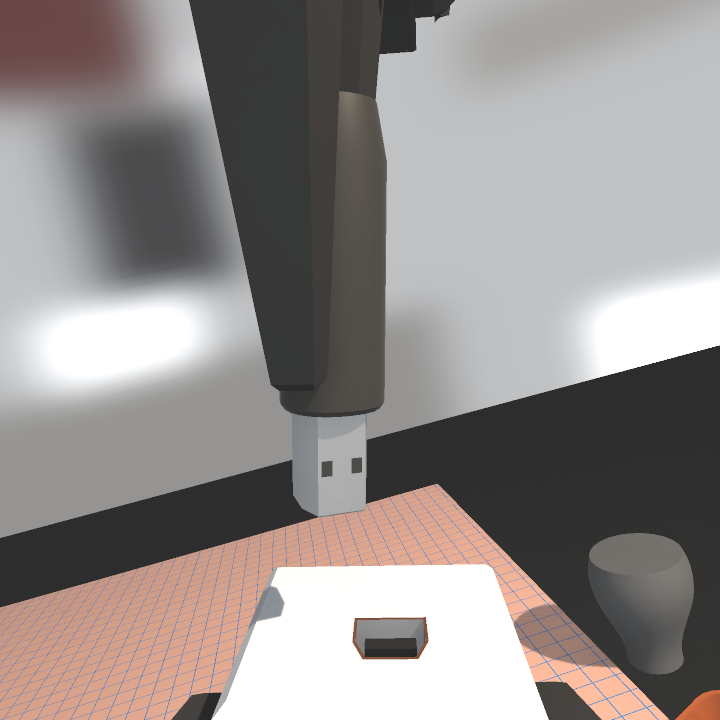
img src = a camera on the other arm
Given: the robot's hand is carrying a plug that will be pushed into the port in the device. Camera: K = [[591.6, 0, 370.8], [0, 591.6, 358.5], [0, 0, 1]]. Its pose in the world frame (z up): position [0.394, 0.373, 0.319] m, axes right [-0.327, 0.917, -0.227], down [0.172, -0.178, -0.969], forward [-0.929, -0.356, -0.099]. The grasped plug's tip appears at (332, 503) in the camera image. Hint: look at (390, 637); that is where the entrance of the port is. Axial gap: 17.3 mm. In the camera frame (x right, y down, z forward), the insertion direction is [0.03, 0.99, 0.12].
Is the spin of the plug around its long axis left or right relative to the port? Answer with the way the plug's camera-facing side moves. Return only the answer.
Right
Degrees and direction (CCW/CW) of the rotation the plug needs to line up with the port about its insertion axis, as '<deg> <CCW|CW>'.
22 CW
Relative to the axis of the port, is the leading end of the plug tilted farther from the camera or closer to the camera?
Farther
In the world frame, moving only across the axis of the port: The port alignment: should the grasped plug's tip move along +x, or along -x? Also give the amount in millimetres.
1.9 mm -x
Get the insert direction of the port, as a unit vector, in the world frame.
[0.05, -0.19, -0.98]
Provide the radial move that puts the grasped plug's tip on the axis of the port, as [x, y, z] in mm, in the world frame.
[-1.9, 6.1, -1.3]
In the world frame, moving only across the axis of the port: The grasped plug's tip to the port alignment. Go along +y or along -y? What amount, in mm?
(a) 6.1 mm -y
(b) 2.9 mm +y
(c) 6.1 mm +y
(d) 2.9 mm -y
c
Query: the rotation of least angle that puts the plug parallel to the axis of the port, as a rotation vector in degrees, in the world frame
[2, -1, 0]
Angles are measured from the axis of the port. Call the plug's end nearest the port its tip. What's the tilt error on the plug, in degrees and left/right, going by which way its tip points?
2° left
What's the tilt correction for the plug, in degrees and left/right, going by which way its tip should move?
2° right
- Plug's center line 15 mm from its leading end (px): (332, 380)
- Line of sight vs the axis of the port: 58 degrees
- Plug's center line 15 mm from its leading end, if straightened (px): (328, 379)
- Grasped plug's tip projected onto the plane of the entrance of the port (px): (337, 637)
